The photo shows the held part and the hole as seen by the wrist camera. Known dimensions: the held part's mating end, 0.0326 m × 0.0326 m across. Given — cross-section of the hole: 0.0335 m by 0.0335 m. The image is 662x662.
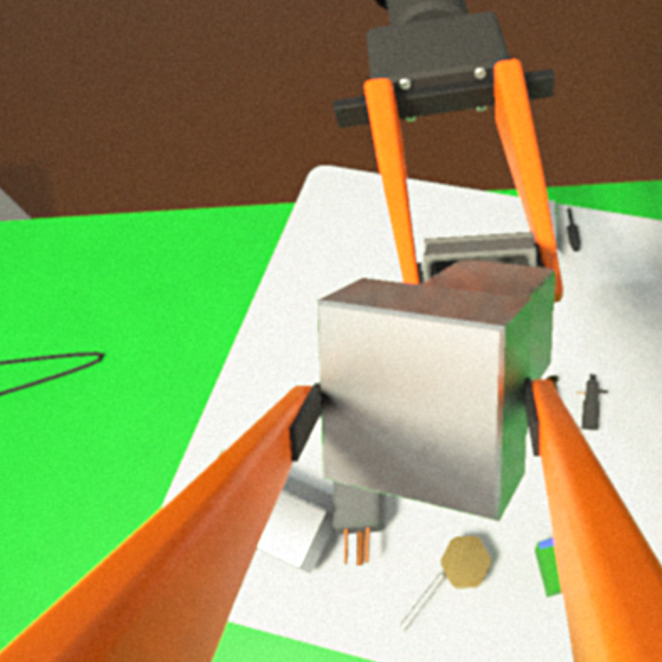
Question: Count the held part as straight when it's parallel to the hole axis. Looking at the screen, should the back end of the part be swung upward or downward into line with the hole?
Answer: upward
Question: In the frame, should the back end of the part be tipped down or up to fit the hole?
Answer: up
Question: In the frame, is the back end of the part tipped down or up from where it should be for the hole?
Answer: down
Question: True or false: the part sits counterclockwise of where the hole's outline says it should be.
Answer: False.
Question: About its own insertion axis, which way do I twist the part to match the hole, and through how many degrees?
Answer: Counterclockwise, through 5 degrees.
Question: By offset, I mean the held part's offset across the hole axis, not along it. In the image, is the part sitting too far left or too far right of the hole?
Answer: Right
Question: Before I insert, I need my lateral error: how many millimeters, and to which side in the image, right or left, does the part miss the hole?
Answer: 7.3 mm, right
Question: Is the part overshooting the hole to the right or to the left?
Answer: right
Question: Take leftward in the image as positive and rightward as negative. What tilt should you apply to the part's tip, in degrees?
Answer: 20°
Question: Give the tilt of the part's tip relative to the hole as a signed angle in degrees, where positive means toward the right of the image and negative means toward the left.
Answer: +20°
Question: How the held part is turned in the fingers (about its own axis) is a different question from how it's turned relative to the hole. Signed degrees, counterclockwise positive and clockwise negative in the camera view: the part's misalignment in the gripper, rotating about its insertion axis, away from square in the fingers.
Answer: -3°
